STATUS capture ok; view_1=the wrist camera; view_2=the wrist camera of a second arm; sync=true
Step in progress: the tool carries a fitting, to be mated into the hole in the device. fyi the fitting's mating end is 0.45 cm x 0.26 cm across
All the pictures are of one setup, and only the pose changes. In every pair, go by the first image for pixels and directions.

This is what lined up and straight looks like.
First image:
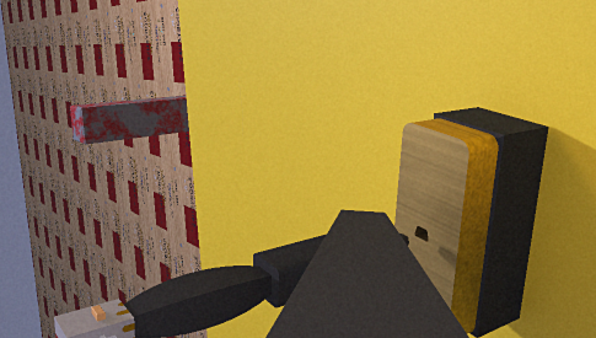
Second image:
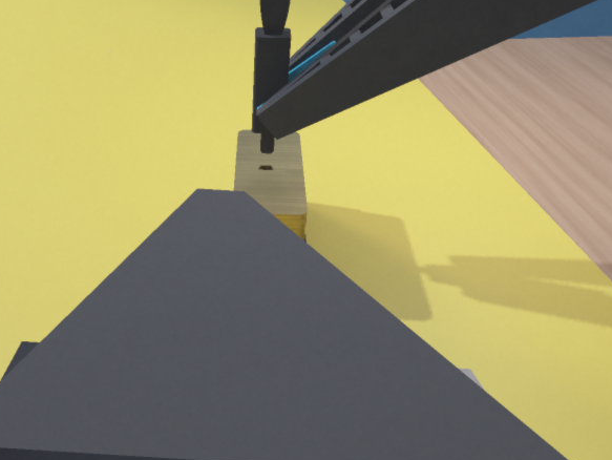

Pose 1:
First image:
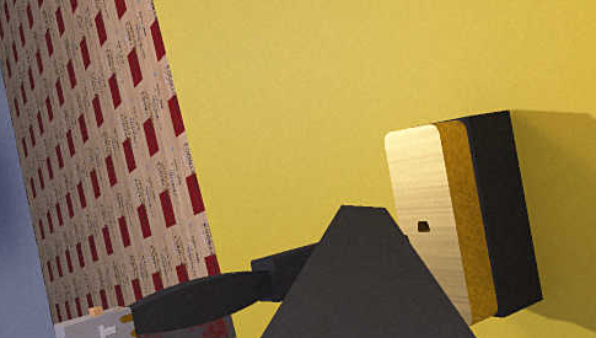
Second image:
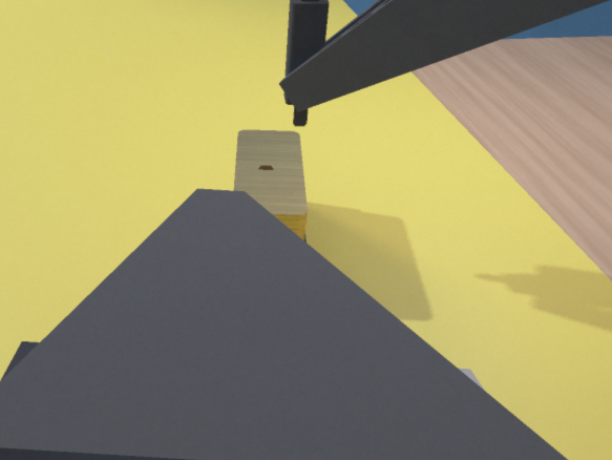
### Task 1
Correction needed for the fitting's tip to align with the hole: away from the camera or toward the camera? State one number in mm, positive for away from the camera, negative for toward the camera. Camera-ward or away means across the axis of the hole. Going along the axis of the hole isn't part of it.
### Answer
10
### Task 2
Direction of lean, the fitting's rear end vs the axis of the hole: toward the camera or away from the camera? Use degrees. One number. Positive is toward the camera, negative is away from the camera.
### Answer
0
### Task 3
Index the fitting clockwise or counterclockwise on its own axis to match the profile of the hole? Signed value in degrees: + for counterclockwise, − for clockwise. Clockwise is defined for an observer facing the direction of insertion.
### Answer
-3
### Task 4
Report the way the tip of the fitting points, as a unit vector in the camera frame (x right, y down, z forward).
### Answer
[0.78, -0.13, 0.61]

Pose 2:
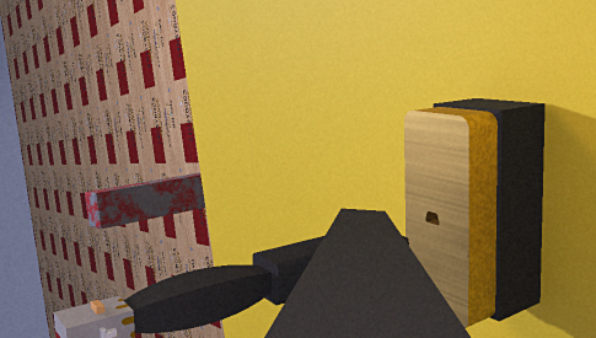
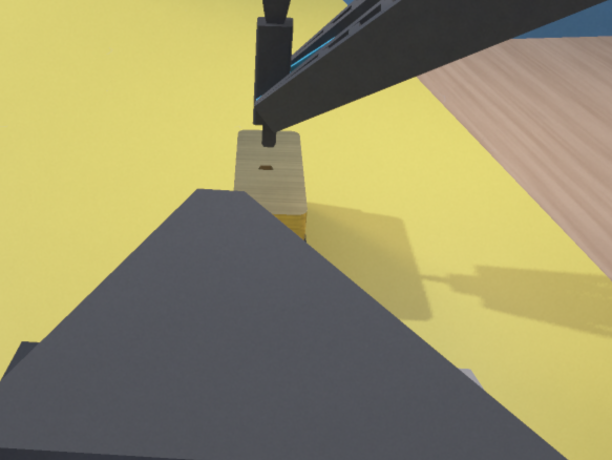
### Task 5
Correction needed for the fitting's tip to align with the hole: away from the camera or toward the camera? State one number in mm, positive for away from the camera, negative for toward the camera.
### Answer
-1
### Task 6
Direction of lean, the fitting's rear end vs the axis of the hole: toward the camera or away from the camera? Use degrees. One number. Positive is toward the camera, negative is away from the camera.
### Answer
1
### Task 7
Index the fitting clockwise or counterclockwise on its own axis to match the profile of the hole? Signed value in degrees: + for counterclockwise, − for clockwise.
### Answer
2
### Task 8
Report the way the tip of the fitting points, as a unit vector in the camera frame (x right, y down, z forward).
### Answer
[0.78, -0.11, 0.61]

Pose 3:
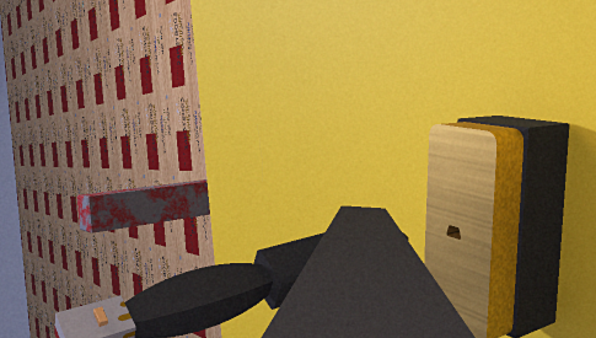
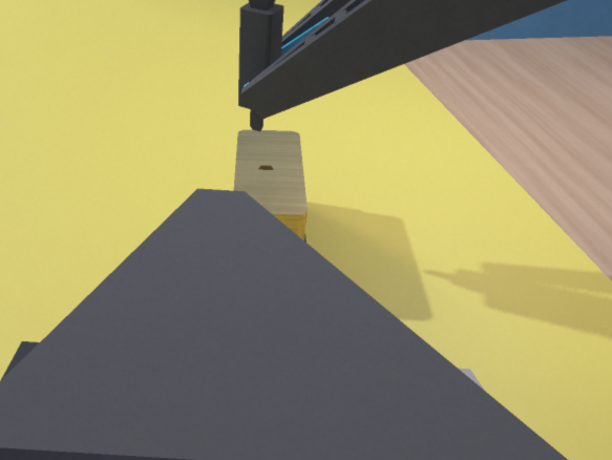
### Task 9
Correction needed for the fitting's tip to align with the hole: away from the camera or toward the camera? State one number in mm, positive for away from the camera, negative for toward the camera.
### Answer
-3
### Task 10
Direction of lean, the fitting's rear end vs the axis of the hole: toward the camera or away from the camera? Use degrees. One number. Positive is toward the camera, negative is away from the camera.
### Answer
-1
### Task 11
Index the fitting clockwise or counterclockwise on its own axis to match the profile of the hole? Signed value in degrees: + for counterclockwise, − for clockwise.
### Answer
28
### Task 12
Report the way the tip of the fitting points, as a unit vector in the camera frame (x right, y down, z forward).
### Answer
[0.78, -0.13, 0.61]
